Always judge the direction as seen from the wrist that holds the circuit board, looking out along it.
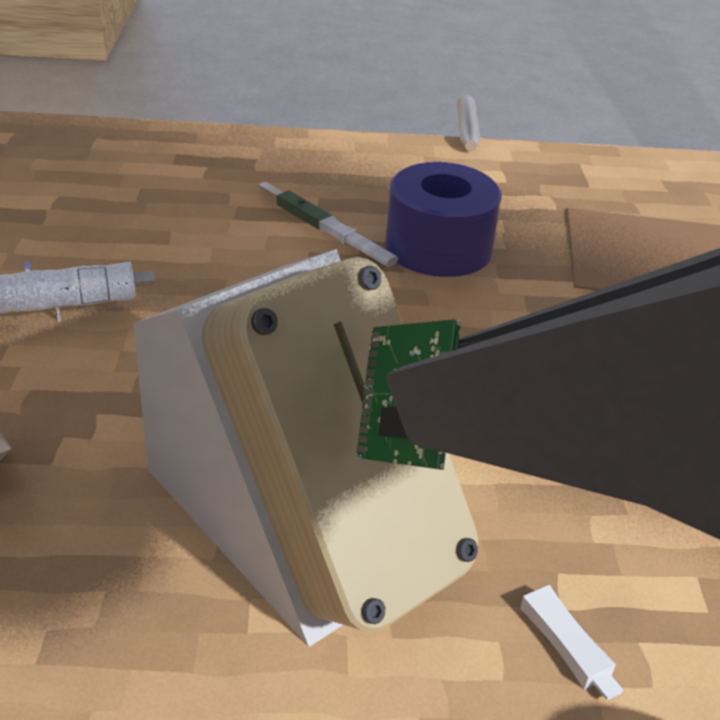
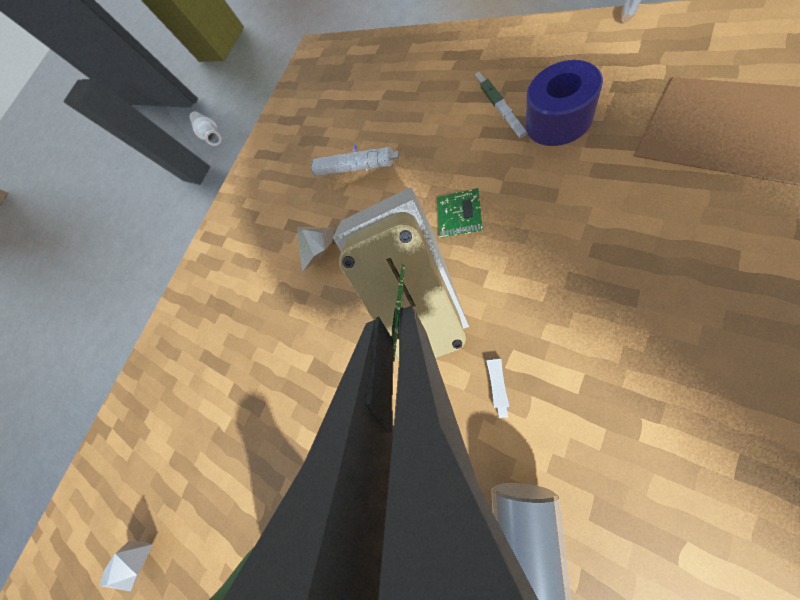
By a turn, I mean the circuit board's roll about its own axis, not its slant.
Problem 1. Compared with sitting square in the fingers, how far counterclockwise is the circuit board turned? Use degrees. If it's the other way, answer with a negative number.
-30
